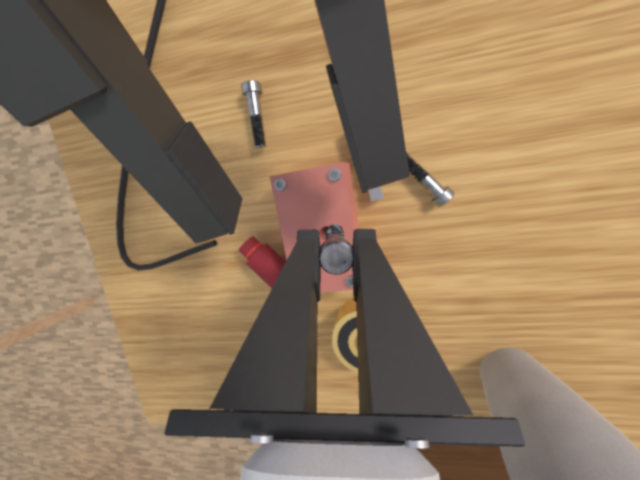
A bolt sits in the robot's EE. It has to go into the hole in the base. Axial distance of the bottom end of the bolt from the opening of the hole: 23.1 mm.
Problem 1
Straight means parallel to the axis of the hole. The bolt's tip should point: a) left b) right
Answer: b
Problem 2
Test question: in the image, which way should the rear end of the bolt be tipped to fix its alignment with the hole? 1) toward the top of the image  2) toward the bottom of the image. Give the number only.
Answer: 1
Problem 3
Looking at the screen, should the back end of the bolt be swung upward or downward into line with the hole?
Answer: upward
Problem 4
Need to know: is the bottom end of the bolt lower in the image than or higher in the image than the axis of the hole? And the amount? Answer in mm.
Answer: 6 mm higher
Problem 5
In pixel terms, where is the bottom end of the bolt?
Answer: (334, 232)
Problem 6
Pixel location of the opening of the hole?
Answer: (326, 233)
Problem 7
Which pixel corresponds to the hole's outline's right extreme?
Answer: (334, 233)
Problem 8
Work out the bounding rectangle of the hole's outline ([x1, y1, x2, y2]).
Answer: [319, 226, 334, 240]
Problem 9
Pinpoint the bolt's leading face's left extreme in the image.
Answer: (326, 232)
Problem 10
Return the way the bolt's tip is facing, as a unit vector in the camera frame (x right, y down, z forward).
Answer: [0.04, -0.27, 0.96]
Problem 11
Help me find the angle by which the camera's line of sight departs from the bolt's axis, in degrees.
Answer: 14
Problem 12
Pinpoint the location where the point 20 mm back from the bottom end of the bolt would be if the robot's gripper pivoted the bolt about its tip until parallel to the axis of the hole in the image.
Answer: (327, 242)
